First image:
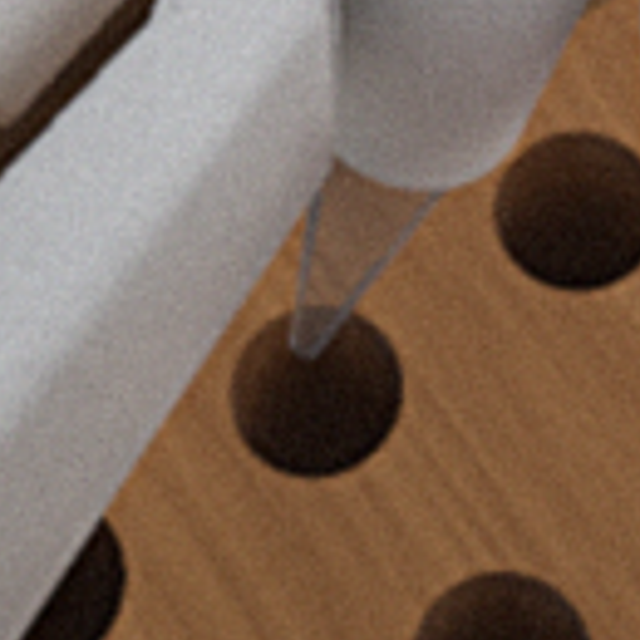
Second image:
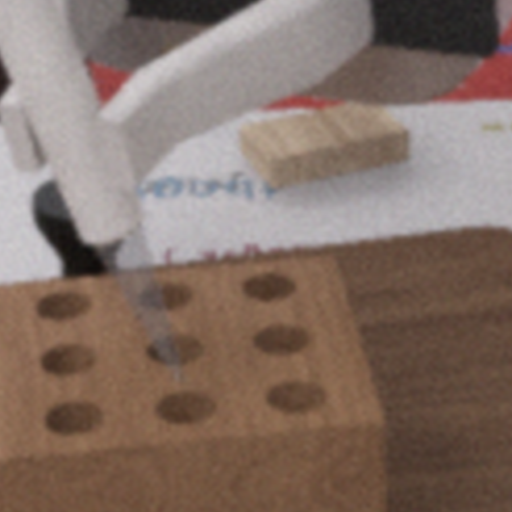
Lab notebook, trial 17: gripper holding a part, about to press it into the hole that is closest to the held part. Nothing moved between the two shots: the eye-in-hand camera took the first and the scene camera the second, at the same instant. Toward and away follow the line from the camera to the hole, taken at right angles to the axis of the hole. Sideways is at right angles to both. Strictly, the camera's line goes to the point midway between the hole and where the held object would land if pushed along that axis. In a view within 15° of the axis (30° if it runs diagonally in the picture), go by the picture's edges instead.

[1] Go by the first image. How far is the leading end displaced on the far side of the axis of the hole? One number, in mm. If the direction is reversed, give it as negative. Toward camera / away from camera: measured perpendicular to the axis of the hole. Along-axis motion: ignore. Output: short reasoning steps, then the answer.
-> The first image: leading end at (305, 344), hole at (316, 390)
The second image: leading end at (180, 380), hole at (185, 407)
Let g be the gap along the axis, d the offset away from the first image's camera, and s the offset to the right in the first image
s ≈ 0.4 mm
In the first image it looks 3.2 mm out along the axis: 0.3 g + 0.95 d = 3.2
In the second image it looks 5.5 mm out along the axis: 0.84 g - 0.53 d + 0.08 s = 5.5
Solving: g = 7.2 mm, d = 1.1 mm
Answer: +1.1
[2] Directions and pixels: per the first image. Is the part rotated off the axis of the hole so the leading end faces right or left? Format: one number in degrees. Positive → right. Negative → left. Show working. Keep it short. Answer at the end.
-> Leading end at (305, 344)
30 mm back along its center line: (391, 139)
If it were straight, that would be at (245, 189)
The difference has a component of 154.7 px right
At about 17.0 px/mm, that's 154.7 / 17.0 = 9.1 mm
Its upper end leans asin(9.1 / 30) = 18° that way, so its leading end points left
Answer: -18
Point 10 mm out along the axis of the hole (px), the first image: (300, 348)
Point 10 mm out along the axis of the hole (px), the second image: (182, 365)
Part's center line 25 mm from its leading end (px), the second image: (135, 275)
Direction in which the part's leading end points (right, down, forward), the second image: [0.33, 0.75, 0.58]
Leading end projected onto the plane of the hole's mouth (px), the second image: (182, 410)
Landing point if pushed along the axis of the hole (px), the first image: (316, 374)
